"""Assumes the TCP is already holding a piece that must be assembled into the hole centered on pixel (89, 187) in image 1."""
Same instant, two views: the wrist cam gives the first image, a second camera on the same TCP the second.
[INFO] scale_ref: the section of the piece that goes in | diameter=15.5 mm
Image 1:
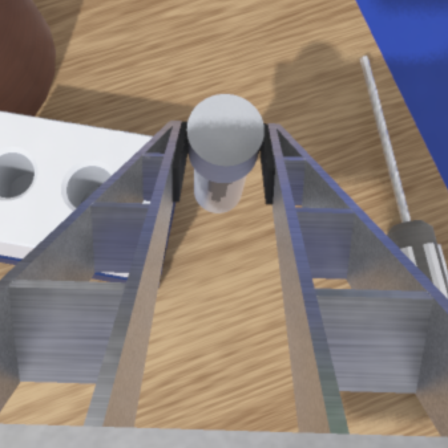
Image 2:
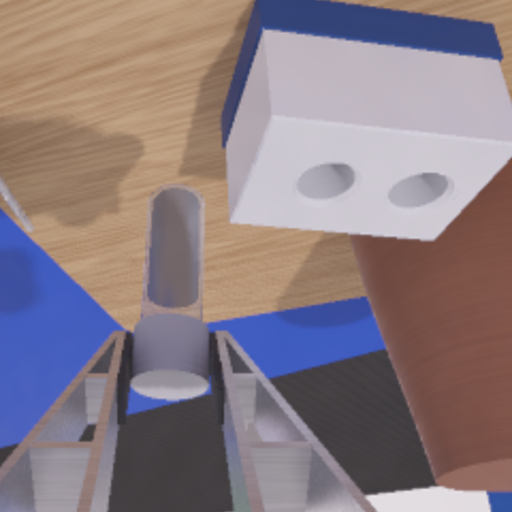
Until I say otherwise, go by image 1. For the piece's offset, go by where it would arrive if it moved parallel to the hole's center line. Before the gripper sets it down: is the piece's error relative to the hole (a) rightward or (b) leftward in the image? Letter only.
a
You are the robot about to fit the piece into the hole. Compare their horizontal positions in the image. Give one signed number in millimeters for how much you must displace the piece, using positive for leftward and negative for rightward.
+39.4 mm
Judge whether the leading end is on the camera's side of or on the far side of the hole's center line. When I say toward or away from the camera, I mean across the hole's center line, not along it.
camera's side
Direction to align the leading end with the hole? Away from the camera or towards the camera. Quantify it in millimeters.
away, 16.9 mm
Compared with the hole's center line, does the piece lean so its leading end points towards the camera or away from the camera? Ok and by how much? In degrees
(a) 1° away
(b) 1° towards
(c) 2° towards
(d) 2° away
d
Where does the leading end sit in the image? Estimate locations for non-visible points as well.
(217, 190)
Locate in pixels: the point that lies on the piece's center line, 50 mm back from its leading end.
(224, 137)
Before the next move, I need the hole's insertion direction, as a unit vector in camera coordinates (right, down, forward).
[0.00, 0.32, 0.95]
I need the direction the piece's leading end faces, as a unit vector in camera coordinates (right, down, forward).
[-0.04, 0.29, 0.96]
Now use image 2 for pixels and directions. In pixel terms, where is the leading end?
(176, 199)
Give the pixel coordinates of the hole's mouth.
(326, 185)
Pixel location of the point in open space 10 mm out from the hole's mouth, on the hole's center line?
(330, 214)
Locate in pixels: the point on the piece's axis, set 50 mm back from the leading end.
(170, 364)
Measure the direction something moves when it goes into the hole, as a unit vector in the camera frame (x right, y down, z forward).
[0.00, -0.91, 0.42]
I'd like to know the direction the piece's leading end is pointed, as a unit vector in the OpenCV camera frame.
[0.03, -0.90, 0.44]
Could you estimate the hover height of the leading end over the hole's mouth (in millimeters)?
6.4 mm
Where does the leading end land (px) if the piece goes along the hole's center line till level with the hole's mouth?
(176, 181)
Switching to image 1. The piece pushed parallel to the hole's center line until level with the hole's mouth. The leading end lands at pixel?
(217, 196)
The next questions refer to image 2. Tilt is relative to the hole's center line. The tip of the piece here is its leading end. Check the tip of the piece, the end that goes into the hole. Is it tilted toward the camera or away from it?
Away from it
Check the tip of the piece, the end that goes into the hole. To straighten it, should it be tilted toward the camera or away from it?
Toward the camera
